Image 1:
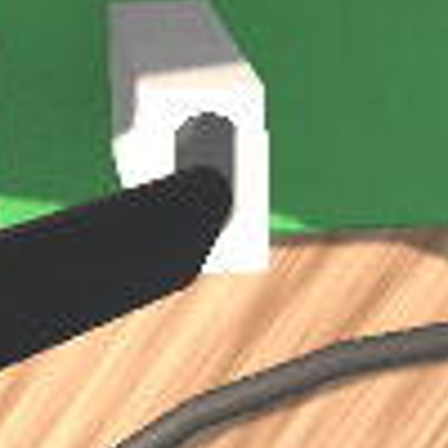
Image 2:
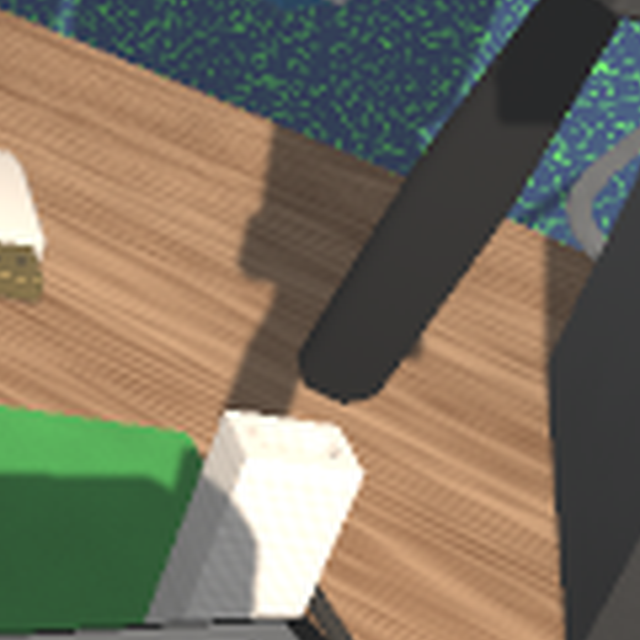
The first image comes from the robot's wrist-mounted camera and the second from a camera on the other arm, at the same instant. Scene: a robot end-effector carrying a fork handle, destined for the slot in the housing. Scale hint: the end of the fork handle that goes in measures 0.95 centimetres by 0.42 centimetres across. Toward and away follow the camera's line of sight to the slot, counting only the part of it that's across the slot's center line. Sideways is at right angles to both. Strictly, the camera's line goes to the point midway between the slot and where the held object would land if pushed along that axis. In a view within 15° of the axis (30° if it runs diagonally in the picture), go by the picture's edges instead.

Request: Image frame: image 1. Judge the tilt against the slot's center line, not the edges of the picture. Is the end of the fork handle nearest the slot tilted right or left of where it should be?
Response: right
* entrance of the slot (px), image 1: [208, 181]

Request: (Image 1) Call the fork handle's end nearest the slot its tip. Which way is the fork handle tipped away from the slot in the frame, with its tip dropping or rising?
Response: dropping

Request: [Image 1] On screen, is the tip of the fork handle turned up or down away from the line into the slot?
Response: down
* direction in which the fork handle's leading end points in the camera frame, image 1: [0.45, -0.04, 0.89]
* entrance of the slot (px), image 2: [293, 441]
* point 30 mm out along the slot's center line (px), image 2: [381, 226]

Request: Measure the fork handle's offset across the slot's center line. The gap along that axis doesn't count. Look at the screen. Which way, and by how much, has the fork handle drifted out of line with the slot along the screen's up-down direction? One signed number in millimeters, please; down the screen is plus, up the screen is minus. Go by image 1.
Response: +0.8 mm

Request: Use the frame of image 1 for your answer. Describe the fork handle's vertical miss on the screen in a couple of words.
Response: Too far down
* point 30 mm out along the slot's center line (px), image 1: [260, 290]

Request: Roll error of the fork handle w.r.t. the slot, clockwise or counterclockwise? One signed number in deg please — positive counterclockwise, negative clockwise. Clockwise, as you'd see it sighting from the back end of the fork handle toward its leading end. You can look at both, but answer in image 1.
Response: -26

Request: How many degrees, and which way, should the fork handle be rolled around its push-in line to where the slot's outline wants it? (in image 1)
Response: 26° counterclockwise.

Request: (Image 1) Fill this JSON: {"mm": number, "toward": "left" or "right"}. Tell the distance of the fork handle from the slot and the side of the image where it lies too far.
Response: {"mm": 1.1, "toward": "left"}

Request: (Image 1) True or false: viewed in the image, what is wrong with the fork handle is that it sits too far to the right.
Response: False
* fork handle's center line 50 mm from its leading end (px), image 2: [502, 126]
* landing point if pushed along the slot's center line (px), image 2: [303, 448]
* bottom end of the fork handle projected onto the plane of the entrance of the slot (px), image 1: [193, 192]
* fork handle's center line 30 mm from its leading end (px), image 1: [48, 281]
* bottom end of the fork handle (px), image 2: [327, 388]
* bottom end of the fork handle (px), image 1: [206, 221]

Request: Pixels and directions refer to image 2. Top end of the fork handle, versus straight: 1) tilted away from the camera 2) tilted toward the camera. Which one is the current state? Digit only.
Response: 2
